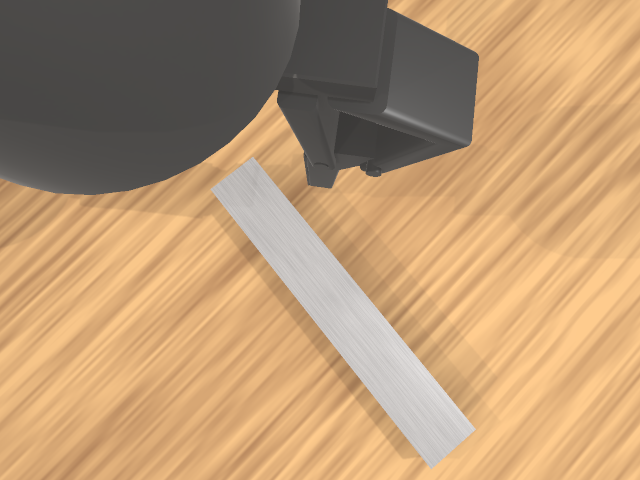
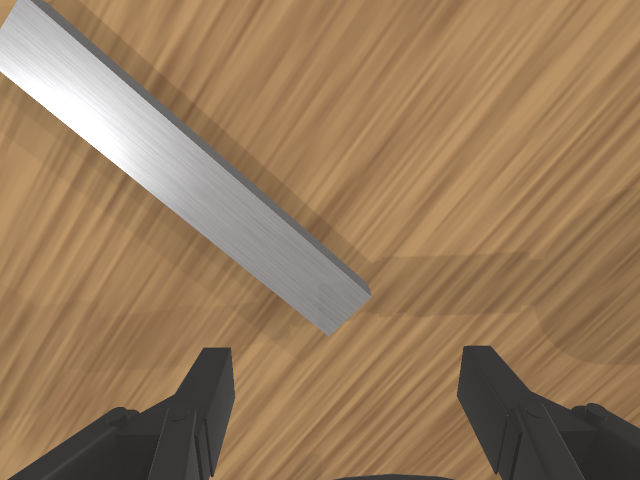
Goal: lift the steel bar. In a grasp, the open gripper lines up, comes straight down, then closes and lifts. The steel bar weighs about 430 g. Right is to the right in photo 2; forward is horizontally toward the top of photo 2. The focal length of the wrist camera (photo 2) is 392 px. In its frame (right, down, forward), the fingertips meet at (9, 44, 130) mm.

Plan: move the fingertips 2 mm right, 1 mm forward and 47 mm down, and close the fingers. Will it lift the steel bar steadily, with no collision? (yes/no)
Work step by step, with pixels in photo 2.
Open fingertips: (258, 303) and (427, 302)
Their height above the table: 7 mm
Way in: clear.
The fingers overlap it by 5 mm from their tips.
They meet a corner or a slope.
That's too steep for friction to hold.
Answer: no

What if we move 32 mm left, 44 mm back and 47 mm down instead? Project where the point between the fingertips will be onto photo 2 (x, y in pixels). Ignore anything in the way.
(270, 386)

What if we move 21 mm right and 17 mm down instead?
(398, 342)

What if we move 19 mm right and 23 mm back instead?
(398, 427)

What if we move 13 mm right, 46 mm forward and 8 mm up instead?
(399, 250)

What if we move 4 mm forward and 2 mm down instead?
(346, 358)

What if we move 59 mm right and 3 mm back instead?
(522, 378)
